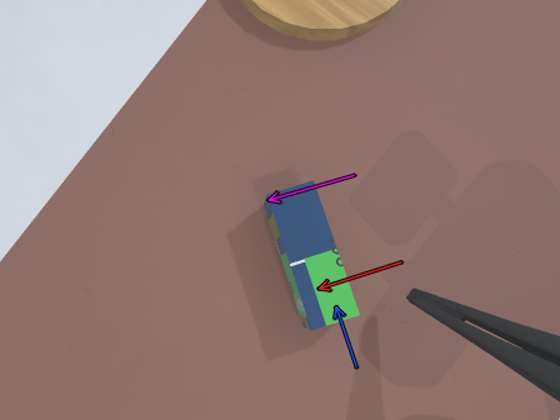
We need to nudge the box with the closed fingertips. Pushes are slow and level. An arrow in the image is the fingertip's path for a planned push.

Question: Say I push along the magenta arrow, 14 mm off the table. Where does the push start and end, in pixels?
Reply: From (354, 175) to (269, 200)

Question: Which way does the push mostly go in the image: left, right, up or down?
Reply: left

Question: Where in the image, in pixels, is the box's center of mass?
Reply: (308, 256)

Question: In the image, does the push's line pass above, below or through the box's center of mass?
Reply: Above it

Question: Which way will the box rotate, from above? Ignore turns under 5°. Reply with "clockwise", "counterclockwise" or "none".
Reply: counterclockwise
